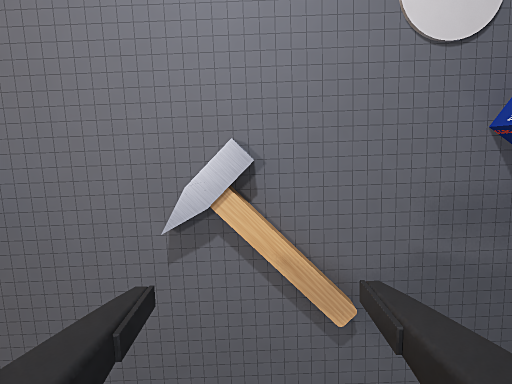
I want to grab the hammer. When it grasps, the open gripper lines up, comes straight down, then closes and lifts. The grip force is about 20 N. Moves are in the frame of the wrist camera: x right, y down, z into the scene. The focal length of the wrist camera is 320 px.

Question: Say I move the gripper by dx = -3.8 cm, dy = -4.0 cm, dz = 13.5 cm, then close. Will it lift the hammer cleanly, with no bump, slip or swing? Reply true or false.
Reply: true

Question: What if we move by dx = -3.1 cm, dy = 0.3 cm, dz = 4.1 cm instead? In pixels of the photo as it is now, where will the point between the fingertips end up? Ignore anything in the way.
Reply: (197, 273)

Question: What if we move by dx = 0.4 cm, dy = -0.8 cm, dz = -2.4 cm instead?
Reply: (269, 290)
